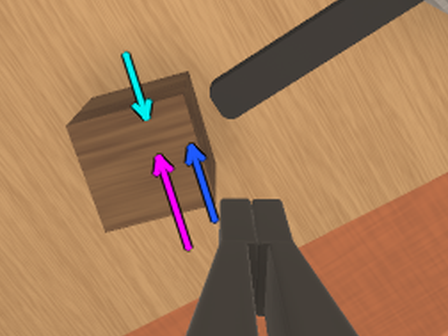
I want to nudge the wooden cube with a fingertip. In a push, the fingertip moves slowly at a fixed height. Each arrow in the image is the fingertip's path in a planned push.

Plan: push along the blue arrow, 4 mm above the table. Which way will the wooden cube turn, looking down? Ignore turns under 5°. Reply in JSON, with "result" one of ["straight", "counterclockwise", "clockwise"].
{"result": "counterclockwise"}
